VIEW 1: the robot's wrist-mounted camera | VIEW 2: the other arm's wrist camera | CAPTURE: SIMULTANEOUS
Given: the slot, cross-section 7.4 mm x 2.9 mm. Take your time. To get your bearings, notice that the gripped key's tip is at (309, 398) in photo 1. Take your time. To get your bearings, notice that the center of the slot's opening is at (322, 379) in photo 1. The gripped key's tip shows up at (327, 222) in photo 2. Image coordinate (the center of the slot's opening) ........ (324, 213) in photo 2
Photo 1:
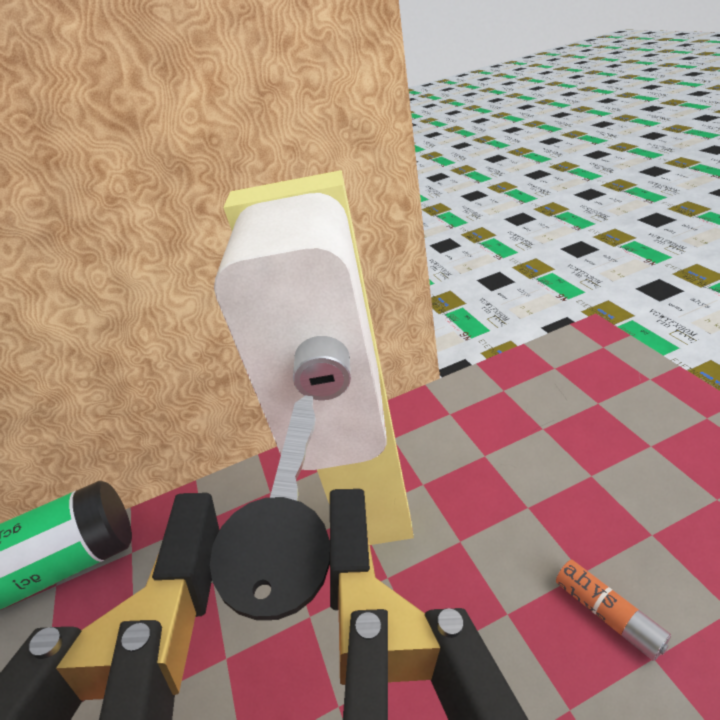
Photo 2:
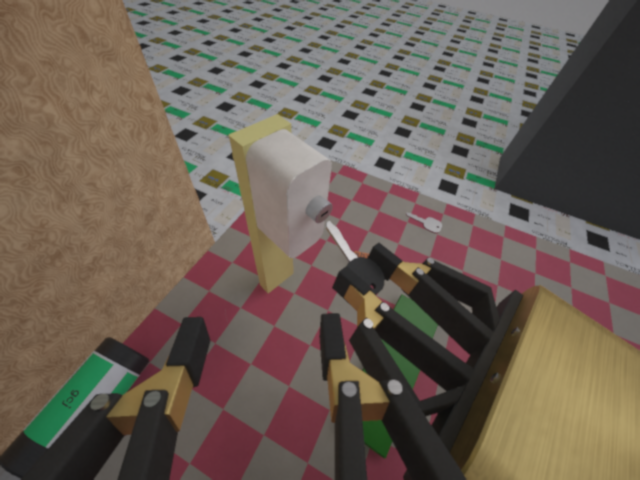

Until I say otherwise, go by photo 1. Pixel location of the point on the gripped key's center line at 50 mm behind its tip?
(266, 578)

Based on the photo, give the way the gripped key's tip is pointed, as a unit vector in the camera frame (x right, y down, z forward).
[0.11, -0.75, 0.66]

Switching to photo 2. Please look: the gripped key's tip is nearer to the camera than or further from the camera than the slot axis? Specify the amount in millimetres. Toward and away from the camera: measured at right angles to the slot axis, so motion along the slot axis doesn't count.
Nearer, 1.8 mm

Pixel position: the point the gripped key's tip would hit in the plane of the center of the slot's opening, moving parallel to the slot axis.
(320, 216)

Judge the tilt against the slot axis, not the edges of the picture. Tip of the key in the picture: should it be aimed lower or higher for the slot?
lower

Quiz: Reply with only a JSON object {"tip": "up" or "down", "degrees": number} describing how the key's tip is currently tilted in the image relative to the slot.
{"tip": "up", "degrees": 15}

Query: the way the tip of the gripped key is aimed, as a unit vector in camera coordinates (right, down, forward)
[-0.52, -0.79, 0.33]

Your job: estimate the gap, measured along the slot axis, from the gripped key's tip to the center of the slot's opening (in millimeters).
7.0 mm

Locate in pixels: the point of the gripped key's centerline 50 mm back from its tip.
(369, 283)

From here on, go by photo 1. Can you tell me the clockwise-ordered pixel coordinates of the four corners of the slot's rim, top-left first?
(308, 378), (333, 374), (335, 381), (311, 385)

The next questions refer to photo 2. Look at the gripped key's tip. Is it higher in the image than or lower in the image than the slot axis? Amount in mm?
Lower, 3.2 mm

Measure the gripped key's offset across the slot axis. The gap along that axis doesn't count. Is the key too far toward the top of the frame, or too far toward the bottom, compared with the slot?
Too far toward the bottom

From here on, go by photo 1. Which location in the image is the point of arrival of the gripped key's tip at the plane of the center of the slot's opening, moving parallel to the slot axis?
(310, 382)

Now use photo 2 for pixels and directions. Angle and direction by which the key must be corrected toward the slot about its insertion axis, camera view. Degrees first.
12° counterclockwise

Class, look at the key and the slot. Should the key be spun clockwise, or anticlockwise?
anticlockwise
